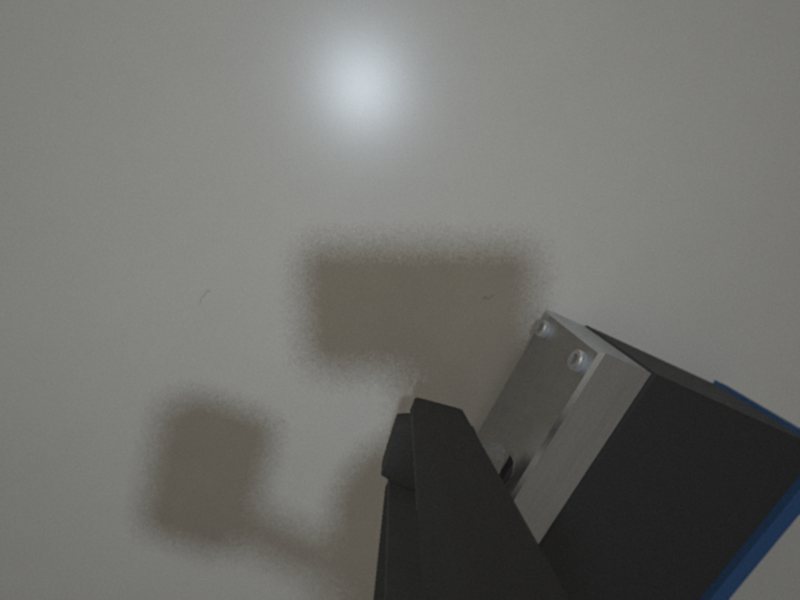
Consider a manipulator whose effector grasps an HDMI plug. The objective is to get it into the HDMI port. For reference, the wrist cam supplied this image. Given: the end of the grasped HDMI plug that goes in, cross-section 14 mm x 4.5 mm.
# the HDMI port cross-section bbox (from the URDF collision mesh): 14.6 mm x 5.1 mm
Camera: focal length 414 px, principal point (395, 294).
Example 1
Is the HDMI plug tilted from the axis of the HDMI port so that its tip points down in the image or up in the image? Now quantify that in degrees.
6.5° up

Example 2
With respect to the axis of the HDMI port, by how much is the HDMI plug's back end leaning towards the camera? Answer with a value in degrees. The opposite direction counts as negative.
-5.9

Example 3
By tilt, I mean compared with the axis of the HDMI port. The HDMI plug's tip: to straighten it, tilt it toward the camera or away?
Away, by 5.9°.

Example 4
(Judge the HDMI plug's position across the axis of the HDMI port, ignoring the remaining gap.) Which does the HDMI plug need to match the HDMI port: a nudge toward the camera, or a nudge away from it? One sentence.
It needs a nudge away from the camera.

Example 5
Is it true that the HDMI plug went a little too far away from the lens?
No
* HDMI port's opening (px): (500, 481)
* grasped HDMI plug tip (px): (496, 471)
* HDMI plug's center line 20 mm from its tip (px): (426, 453)
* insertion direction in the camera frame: [0.91, 0.40, 0.13]
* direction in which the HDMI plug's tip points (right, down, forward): [0.96, 0.27, 0.06]
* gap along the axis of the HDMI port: 2.5 mm
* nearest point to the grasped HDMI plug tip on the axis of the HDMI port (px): (492, 478)
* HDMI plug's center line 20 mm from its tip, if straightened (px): (430, 445)
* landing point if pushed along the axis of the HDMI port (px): (504, 474)
